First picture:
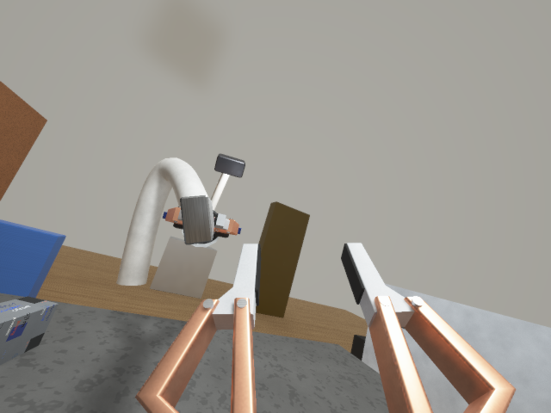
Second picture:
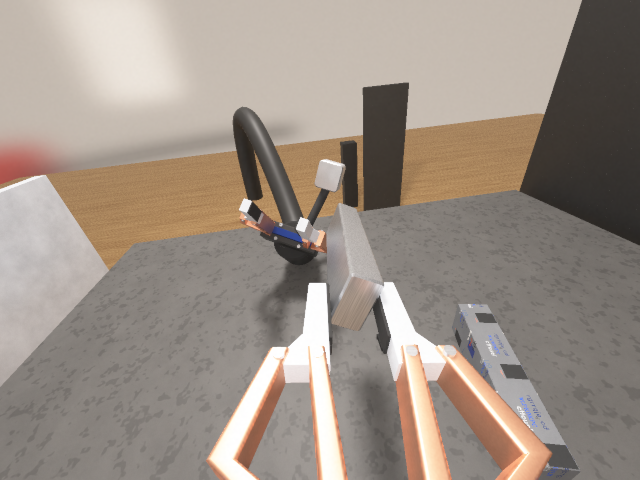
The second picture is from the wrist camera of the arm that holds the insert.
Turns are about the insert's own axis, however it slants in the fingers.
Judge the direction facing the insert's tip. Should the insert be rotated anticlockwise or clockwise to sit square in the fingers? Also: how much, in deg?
clockwise, 20°

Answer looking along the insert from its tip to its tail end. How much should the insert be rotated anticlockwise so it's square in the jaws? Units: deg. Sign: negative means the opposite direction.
-20
